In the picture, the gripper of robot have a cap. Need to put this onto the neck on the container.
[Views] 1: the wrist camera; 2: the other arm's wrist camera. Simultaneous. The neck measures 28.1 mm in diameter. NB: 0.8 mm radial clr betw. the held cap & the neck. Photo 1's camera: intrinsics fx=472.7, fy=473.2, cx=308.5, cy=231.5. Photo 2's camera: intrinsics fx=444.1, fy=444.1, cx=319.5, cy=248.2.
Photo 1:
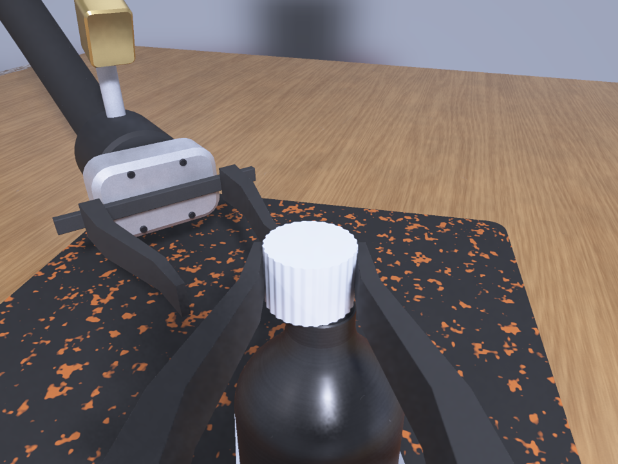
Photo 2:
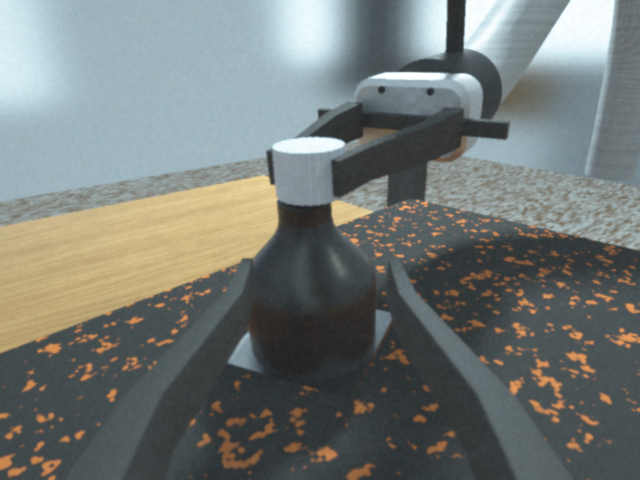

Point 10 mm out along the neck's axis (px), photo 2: (302, 180)
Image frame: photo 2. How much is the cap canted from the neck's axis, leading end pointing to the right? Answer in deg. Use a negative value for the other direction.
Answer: -1
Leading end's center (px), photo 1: (309, 297)
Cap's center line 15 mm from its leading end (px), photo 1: (309, 265)
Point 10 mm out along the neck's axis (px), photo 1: (321, 283)
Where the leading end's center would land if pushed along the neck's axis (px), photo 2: (311, 200)
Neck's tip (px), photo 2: (303, 198)
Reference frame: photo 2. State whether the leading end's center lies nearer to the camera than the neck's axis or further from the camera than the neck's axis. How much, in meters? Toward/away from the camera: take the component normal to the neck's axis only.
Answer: 0.0026 m nearer
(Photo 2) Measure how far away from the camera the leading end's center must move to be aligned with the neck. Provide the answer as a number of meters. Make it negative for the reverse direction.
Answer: 0.0026
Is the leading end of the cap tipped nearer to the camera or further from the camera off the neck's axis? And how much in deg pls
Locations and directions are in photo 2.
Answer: 2° nearer
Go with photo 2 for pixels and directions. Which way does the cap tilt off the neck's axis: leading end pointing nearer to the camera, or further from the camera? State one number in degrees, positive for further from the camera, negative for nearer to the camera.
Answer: -2
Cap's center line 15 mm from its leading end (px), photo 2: (309, 164)
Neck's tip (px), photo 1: (320, 304)
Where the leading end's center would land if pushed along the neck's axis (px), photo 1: (309, 304)
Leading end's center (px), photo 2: (310, 193)
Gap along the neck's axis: 0.0034 m
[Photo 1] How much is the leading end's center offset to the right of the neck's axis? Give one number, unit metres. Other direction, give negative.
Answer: -0.0044
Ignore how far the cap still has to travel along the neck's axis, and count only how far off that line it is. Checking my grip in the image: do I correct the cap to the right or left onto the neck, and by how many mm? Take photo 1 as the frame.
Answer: Right, 4.4 mm
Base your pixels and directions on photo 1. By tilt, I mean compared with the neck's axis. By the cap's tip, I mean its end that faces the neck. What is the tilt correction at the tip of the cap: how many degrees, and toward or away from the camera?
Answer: 2° toward the camera
